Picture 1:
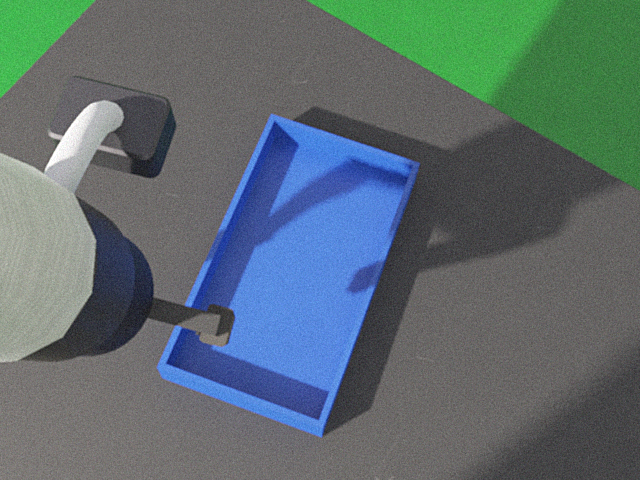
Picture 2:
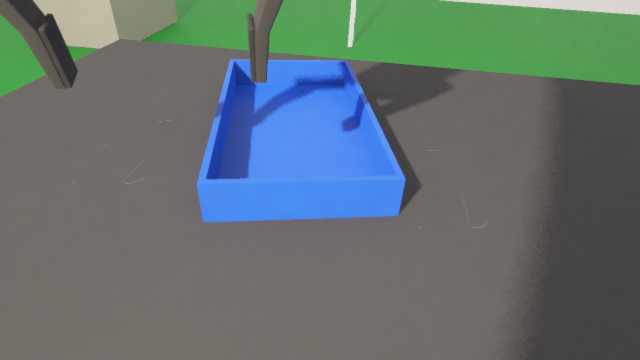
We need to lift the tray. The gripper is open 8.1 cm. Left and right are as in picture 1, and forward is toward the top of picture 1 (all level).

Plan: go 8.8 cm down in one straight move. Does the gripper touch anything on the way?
Yes
